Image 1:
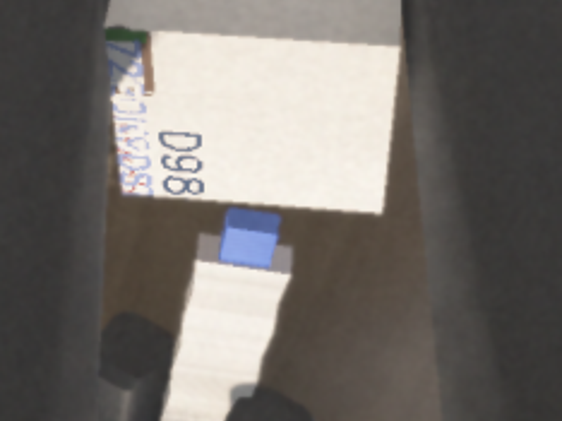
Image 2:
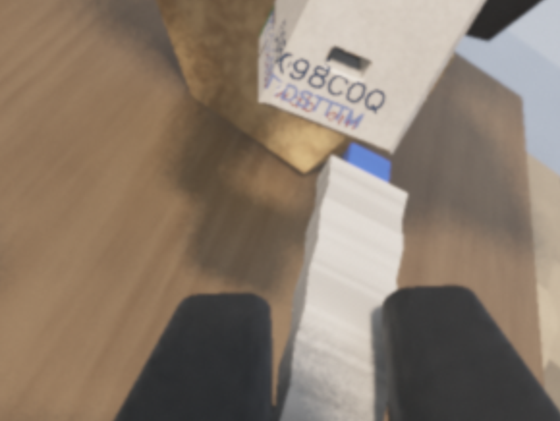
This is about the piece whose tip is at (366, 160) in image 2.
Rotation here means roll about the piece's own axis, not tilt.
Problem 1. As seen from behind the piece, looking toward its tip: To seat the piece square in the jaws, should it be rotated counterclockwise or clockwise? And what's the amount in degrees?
28 deg counterclockwise

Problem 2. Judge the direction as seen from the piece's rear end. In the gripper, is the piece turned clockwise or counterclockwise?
Clockwise

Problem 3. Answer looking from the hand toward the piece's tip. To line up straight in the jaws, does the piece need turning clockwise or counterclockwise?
Counterclockwise

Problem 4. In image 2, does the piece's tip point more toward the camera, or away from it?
Away
